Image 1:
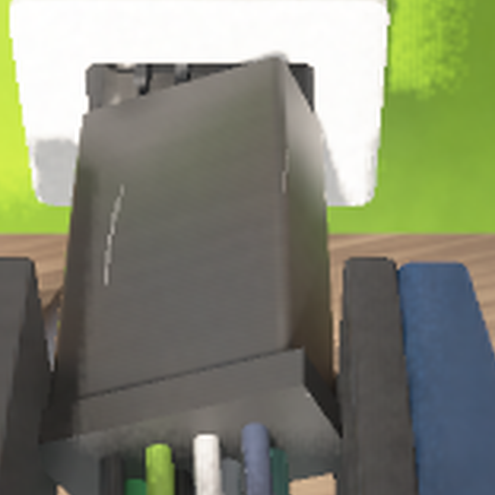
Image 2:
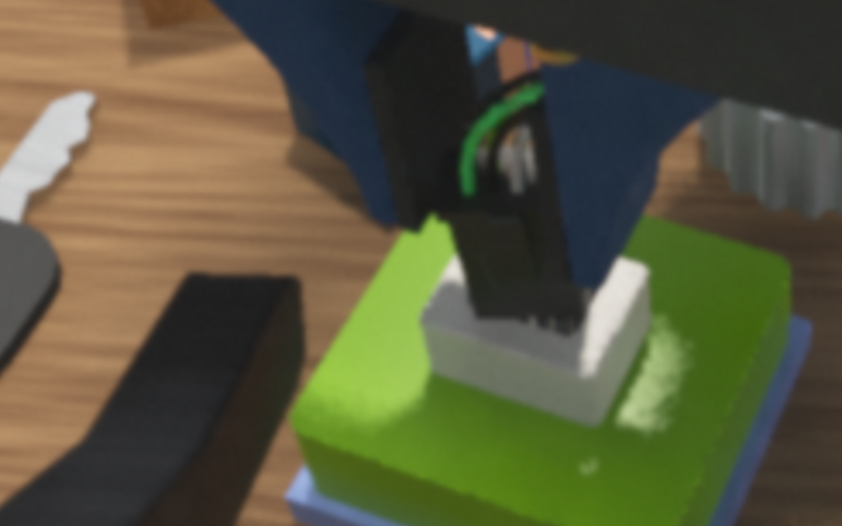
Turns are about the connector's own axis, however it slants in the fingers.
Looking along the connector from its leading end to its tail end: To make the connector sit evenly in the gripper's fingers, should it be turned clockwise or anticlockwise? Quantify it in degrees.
Anticlockwise, 22°
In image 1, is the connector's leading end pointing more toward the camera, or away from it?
Away
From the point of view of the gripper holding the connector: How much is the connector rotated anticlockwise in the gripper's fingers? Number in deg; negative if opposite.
22
